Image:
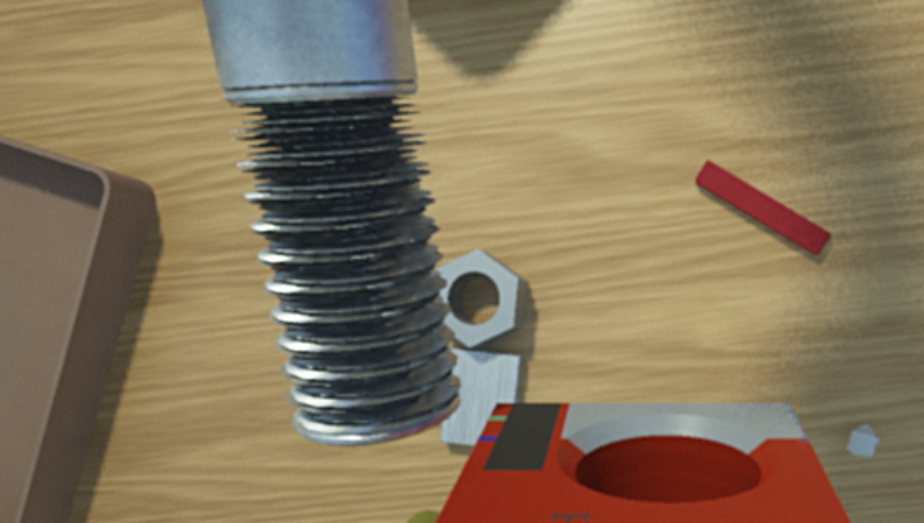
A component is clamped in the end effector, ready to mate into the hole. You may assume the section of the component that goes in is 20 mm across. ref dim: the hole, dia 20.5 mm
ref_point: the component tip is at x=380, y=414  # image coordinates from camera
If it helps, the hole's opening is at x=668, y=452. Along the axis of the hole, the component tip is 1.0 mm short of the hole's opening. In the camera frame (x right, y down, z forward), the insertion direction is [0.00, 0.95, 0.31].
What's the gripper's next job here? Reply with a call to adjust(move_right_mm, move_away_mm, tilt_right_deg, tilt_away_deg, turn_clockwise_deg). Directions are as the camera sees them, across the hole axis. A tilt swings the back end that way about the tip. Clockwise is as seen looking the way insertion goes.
adjust(32.4, -14.8, 3, 2, 0)
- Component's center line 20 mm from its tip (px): x=351, y=249
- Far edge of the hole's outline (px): x=651, y=419
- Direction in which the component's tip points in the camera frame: [0.05, 0.94, 0.35]
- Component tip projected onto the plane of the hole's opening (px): x=381, y=422
